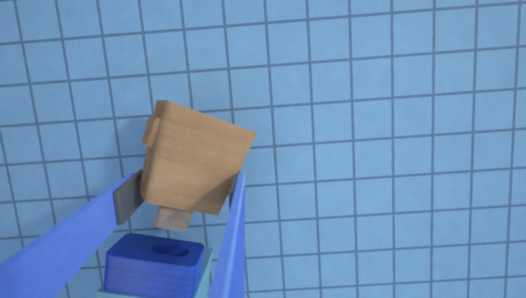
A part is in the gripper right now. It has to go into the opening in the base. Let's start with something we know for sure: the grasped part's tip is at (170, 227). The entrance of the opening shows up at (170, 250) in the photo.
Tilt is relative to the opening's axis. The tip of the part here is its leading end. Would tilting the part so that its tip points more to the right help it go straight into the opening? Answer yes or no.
yes
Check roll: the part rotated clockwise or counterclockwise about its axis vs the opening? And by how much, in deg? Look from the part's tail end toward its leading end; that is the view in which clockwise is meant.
Counterclockwise, 28.6°
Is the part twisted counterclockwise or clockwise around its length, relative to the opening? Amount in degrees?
Counterclockwise, 28.6°
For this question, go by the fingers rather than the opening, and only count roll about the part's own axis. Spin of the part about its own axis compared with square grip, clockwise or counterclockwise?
Counterclockwise
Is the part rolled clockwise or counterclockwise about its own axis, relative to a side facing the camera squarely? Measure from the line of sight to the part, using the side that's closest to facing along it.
Counterclockwise
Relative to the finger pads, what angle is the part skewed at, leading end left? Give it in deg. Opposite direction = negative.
17.9
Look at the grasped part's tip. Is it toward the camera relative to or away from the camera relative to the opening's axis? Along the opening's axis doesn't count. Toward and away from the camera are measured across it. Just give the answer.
Away
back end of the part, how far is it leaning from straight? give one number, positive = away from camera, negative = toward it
+7.2°
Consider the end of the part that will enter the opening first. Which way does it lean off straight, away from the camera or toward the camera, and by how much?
Toward the camera, 7.2°
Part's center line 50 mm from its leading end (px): (205, 121)
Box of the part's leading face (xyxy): [153, 223, 186, 231]
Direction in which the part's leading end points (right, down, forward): [-0.31, 0.95, -0.03]
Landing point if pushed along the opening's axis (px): (168, 243)
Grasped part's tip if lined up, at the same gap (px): (172, 233)
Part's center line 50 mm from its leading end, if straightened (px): (182, 116)
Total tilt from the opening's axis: 13.5°
